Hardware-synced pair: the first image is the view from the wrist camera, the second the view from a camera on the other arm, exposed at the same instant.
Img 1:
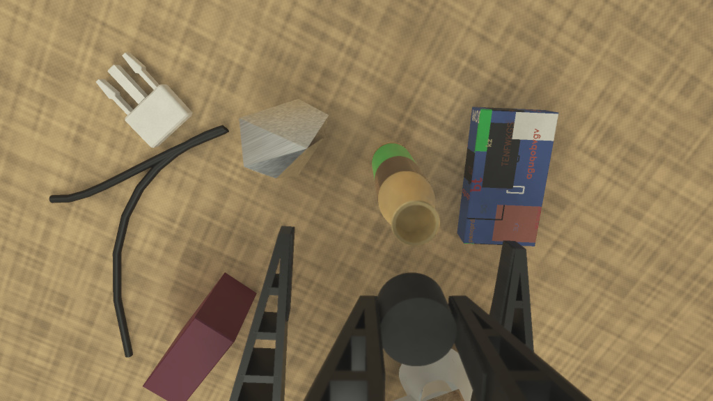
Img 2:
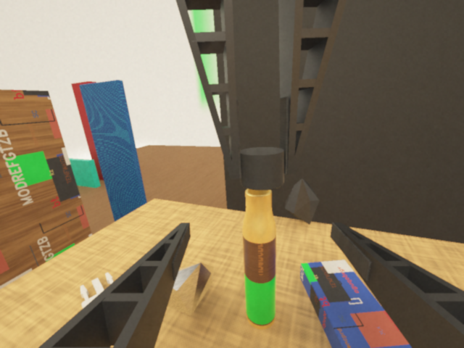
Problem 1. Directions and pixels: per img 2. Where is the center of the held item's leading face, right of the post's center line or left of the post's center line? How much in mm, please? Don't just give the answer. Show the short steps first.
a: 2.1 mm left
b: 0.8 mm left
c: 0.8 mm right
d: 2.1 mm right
Leading end at [261, 183], post at [258, 190]
Gap along the axis ≈ 14.4 mm
Pushed straight on, it lands at [262, 207]
Its miss has a component of 3.4 px right
Scale that way ≈ 1.65 px/mm
Offset = 3.4 / 1.65 = 2.1 mm
=> d
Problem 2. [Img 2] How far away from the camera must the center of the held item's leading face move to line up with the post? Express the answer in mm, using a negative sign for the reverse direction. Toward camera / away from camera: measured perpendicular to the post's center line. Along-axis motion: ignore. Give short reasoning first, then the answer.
Img 2: leading end at [261, 183], post at [258, 190]
Img 1: leading end at [410, 303], post at [415, 224]
Let g be the gap along the axis, d the offset away from img 2's camera, and s the offset to the right in img 2
s ≈ 2.1 mm
In img 2 it looks 4.2 mm out along the axis: 0.92 g + 0.39 d = 4.2
In img 1 it looks 24.1 mm out along the axis: 0.37 g - 0.77 d + 0.52 s = 24.1
Solving: g = 14.3 mm, d = -23.0 mm
=> 23.0
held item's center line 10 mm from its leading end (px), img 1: [414, 319]
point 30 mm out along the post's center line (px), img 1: [429, 260]
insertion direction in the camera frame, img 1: [0.00, -0.29, 0.96]
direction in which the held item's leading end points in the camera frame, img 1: [0.00, -0.26, 0.97]
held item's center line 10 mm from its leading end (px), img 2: [261, 165]
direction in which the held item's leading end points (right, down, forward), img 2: [0.06, 0.96, 0.28]
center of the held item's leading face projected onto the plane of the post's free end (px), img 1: [405, 282]
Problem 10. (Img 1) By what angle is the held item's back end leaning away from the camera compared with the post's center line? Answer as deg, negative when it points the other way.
-2
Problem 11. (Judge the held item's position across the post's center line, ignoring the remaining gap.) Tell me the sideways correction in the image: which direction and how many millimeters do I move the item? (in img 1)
Right, 9.5 mm
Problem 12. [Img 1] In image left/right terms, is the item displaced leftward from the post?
Yes
